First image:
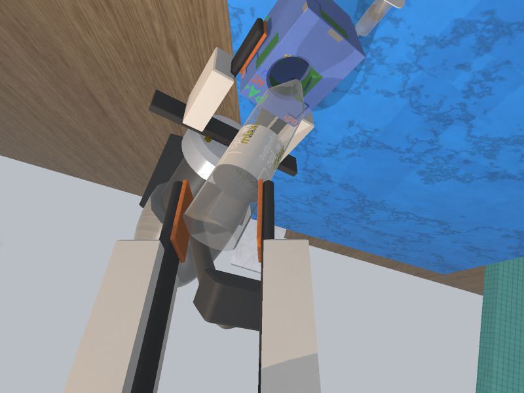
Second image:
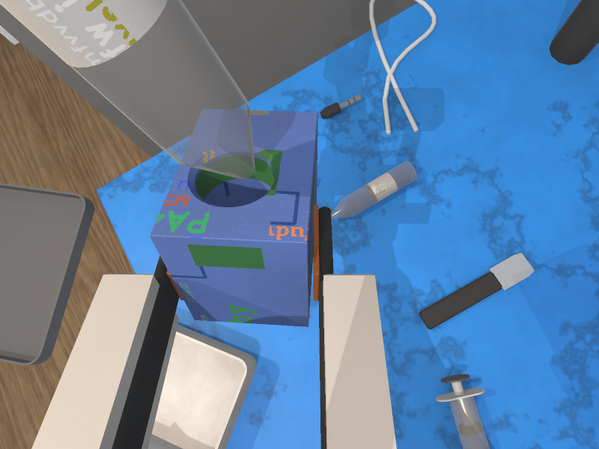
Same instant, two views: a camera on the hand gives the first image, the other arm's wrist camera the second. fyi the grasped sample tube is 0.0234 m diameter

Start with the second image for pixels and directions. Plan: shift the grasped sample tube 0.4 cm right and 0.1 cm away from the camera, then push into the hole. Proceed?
No. That move goes the wrong way. Swing the grasped sample tube's tail end 20.9° right and 9.4° away from the camera, pivoting on its leading end. Shift the grasped sample tube 0.4 cm left and 0.1 cm away from the camera. Then push it straight in.
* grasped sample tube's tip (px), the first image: (296, 84)
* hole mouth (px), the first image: (291, 79)
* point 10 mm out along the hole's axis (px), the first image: (292, 89)
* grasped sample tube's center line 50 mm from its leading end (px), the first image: (262, 142)
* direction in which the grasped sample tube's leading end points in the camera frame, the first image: [0.37, -0.74, 0.56]
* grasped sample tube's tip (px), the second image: (246, 170)
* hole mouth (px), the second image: (234, 173)
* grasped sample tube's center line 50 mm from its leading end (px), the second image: (121, 25)
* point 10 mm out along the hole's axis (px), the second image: (228, 146)
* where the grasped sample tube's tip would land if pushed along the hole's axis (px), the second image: (246, 173)
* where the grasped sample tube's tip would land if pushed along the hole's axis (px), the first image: (296, 82)
